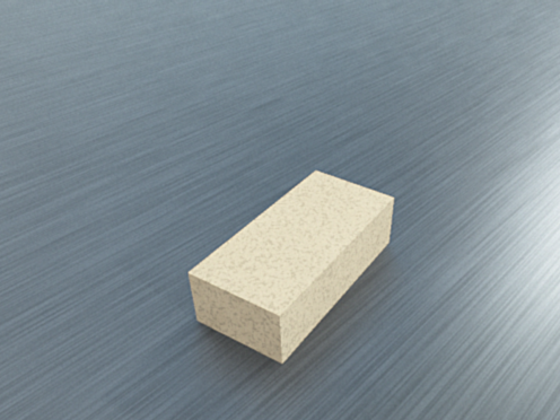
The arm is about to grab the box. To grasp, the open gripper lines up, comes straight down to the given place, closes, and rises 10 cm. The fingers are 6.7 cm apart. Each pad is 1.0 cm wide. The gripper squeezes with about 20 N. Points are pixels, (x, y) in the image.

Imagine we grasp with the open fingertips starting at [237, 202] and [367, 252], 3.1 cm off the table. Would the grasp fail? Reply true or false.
true
